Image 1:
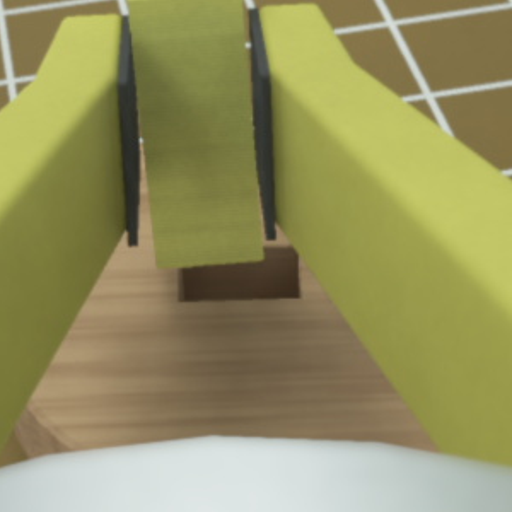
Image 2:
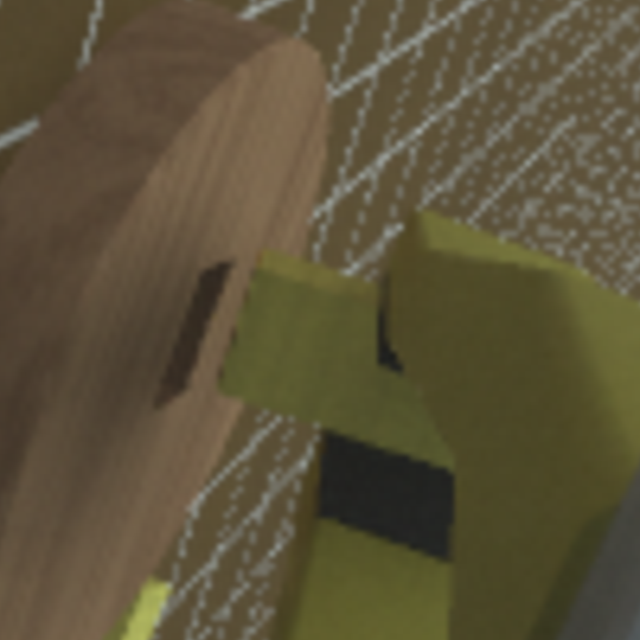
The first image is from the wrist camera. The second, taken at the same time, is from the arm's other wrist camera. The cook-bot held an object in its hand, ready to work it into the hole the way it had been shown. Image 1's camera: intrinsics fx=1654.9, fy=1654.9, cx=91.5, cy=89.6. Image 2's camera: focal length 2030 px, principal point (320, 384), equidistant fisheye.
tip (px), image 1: (209, 252)
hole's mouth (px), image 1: (239, 272)
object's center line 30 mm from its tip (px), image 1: (186, 16)
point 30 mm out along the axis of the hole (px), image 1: (227, 70)
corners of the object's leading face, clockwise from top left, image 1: (160, 244), (257, 236), (260, 261), (160, 269)
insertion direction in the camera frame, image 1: [0.10, 0.81, 0.57]
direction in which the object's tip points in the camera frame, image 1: [0.11, 0.93, 0.35]
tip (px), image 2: (237, 317)
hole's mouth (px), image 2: (193, 334)
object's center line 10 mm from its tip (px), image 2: (338, 351)
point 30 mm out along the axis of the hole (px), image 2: (479, 465)
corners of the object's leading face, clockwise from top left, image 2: (260, 251), (222, 363), (215, 385), (253, 269)
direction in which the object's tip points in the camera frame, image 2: [-0.95, -0.32, -0.05]
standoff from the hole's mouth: 3.6 mm
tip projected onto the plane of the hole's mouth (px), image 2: (204, 302)
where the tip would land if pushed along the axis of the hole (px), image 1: (211, 274)
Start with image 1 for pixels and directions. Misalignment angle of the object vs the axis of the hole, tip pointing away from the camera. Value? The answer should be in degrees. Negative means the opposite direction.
-15
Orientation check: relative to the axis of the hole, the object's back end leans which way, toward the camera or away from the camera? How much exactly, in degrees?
away, 15 deg
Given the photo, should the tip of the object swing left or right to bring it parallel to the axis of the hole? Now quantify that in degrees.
left, 1 deg
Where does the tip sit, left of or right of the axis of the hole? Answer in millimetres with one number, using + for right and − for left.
-3.4
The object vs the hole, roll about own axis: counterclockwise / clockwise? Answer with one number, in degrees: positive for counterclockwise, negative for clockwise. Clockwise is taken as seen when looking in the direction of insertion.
2
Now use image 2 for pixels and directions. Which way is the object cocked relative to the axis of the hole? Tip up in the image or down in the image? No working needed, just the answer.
down
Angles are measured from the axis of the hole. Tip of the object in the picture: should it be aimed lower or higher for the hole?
higher
